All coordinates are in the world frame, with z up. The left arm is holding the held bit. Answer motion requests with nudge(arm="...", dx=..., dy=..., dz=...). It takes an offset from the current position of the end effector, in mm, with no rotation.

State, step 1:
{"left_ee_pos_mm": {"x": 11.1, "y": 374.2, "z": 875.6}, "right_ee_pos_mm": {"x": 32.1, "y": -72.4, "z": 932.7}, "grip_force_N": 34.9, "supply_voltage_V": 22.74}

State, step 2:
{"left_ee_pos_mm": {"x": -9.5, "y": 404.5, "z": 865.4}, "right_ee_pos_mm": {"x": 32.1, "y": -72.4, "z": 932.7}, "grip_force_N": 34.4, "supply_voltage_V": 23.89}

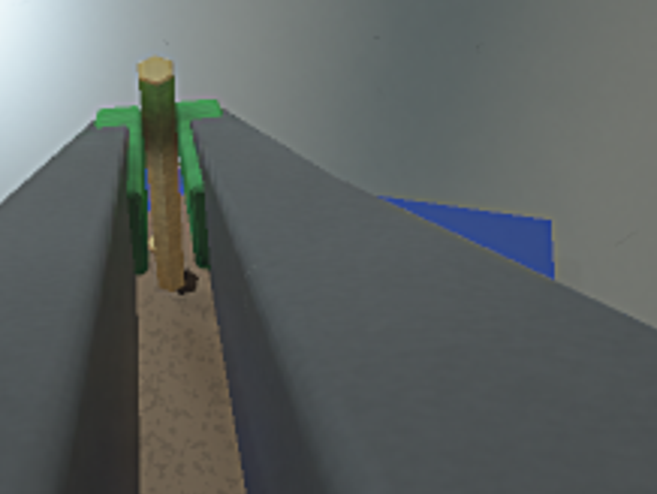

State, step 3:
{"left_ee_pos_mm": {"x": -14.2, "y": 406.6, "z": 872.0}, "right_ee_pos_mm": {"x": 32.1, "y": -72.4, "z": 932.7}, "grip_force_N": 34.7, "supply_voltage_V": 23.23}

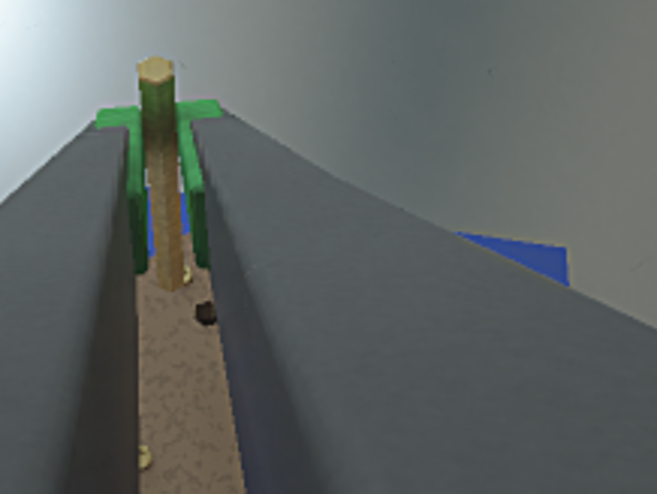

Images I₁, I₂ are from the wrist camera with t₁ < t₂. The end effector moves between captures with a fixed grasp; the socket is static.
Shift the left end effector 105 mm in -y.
nudge(arm="left", dx=0.0, dy=-105.0, dz=0.0)

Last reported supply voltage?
23.23 V
